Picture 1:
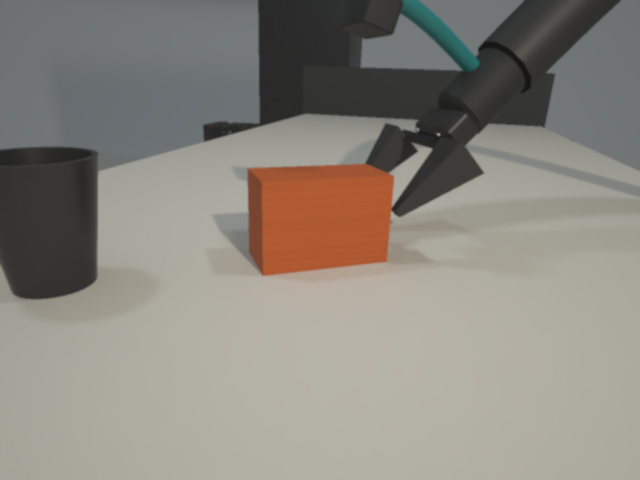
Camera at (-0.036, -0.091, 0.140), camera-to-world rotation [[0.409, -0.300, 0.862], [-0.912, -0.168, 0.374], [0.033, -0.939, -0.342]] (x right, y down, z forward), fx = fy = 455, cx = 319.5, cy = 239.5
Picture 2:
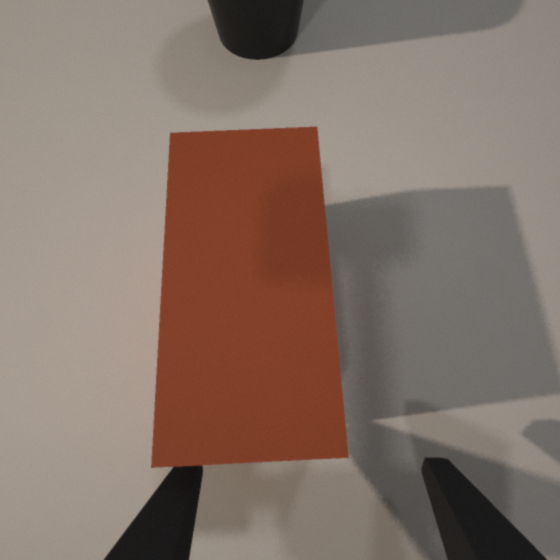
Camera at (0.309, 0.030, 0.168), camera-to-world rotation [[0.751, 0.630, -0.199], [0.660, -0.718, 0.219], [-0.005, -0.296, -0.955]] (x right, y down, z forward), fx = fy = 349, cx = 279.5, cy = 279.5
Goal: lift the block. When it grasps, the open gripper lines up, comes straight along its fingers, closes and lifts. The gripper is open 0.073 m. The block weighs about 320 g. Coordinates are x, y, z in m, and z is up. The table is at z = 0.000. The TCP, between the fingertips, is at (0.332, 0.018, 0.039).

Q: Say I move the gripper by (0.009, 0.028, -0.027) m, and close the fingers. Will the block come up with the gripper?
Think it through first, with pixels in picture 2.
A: Open fingertips: (279, 410) and (454, 409)
Their height above the table: 0.012 m
Way in: a finger hits the block at (265, 437).
Answer: No

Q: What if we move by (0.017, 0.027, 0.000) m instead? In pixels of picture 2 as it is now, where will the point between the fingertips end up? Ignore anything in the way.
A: (401, 432)

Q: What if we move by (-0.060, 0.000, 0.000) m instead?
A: (186, 343)
